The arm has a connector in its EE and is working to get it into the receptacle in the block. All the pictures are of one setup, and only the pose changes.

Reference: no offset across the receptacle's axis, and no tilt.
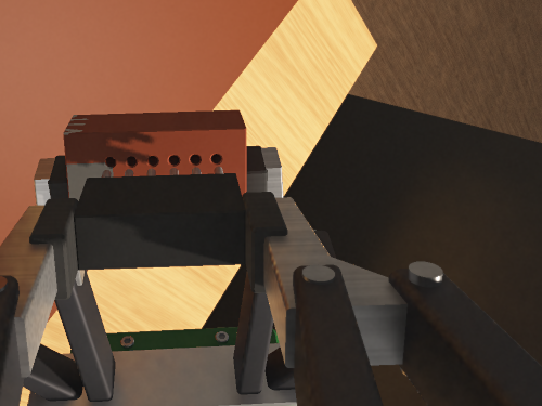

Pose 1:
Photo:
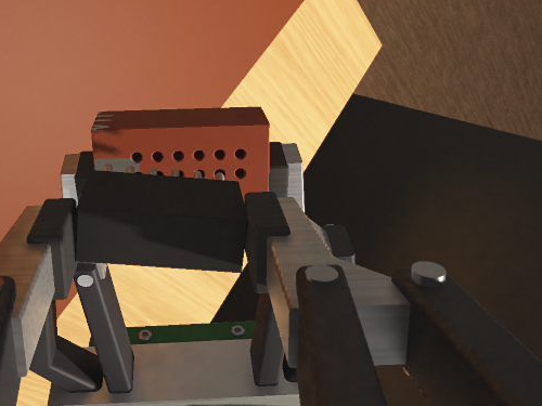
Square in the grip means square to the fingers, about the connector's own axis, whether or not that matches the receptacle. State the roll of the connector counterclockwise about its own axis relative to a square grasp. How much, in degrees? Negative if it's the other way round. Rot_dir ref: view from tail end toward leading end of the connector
-7

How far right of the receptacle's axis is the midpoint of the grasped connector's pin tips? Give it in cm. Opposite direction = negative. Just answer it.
-0.61

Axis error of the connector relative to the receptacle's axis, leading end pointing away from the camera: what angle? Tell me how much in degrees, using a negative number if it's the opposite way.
0

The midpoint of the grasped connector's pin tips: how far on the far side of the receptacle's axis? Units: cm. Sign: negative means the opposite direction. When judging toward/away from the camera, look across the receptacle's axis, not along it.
-0.02
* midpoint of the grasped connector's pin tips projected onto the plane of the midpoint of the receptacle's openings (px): (163, 165)
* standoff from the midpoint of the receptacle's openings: 1.13 cm

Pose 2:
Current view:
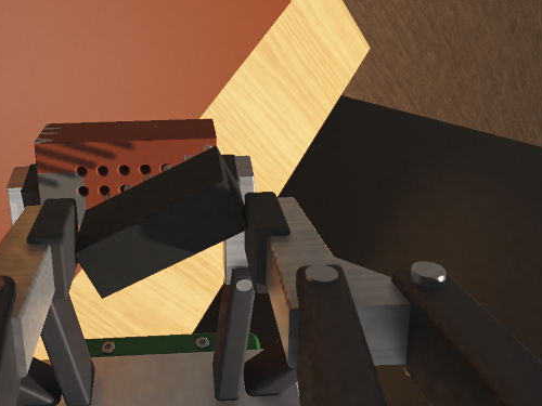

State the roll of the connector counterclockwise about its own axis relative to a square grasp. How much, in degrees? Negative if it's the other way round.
26

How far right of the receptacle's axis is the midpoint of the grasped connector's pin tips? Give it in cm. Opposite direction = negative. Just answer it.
0.67

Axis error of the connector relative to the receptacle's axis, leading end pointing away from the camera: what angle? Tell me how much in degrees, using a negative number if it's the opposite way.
0

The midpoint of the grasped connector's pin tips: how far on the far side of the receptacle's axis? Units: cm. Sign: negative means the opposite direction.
-0.30
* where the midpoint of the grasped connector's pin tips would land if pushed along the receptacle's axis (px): (163, 170)
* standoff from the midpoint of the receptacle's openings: 0.74 cm

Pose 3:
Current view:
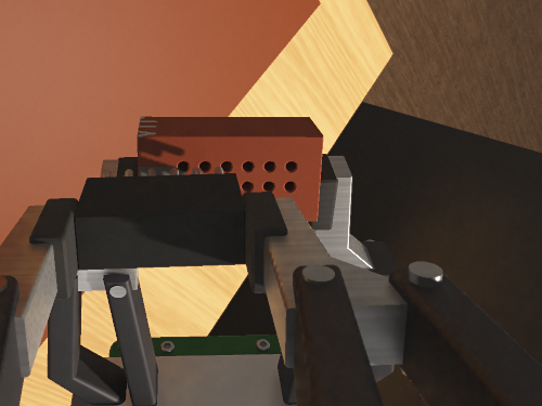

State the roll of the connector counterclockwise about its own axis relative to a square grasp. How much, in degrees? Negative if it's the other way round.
0

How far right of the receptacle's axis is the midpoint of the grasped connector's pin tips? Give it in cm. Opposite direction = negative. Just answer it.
-1.71

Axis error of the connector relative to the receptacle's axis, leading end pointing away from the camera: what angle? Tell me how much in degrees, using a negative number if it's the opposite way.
0

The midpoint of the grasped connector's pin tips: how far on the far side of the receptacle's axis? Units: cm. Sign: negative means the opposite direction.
-0.23
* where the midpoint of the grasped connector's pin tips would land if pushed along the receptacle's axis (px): (163, 175)
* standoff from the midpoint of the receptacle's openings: 0.41 cm

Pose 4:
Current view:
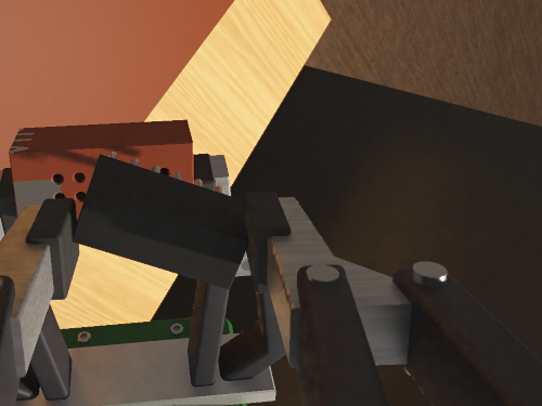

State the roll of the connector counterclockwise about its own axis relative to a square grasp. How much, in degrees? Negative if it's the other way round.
-21

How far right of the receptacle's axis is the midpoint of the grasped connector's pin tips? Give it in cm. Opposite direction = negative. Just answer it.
1.21

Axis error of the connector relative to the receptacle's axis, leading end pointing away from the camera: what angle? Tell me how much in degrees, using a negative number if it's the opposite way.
3

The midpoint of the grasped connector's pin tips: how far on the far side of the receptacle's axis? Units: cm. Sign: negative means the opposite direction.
-0.41
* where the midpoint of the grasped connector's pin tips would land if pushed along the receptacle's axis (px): (161, 168)
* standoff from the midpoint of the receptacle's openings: 0.79 cm

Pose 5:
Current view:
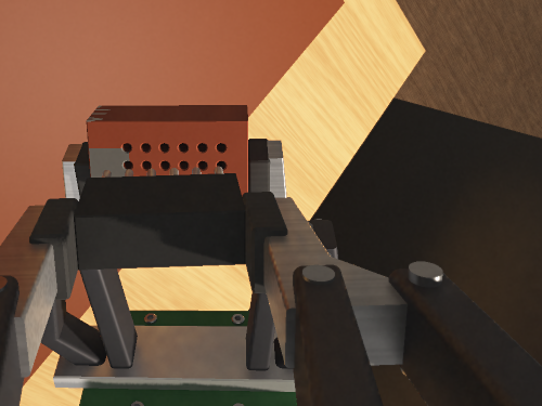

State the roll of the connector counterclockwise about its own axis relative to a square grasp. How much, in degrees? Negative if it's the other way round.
0

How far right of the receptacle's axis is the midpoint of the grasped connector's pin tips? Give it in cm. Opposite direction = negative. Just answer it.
-0.08

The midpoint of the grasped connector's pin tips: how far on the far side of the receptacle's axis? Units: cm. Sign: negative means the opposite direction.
-0.27
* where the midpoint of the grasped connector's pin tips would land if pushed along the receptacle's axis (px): (173, 146)
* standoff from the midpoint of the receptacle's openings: 2.56 cm

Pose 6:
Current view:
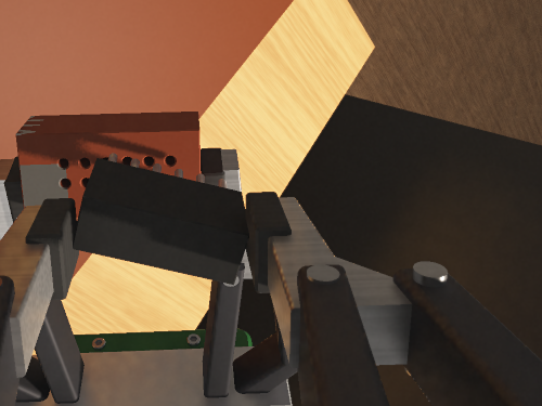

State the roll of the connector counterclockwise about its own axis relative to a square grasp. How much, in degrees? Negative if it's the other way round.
-16

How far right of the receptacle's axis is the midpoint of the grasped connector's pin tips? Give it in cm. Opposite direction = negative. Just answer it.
1.14

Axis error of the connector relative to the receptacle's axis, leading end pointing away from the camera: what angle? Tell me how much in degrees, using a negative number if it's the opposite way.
-2

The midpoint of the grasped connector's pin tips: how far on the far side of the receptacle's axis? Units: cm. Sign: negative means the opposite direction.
-0.27
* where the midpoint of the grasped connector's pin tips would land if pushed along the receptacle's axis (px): (166, 169)
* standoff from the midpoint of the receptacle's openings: 0.65 cm

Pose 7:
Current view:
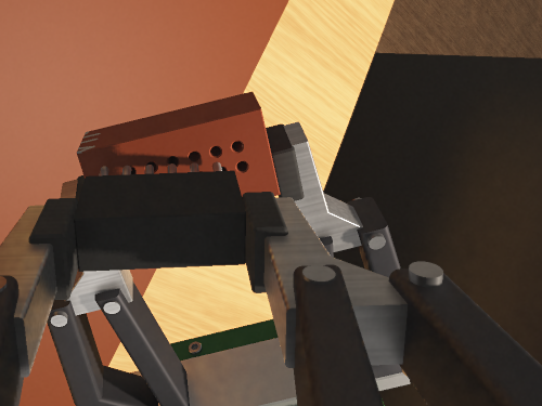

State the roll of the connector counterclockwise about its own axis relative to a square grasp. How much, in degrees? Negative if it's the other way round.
0

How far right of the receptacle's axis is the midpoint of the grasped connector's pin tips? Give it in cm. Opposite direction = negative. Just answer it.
-0.57

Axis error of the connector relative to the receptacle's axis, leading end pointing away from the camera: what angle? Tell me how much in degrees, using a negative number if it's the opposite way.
-3

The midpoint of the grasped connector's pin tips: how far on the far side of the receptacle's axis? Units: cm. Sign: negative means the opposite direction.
0.13
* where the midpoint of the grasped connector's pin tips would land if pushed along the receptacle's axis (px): (161, 175)
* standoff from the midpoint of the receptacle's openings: 0.20 cm
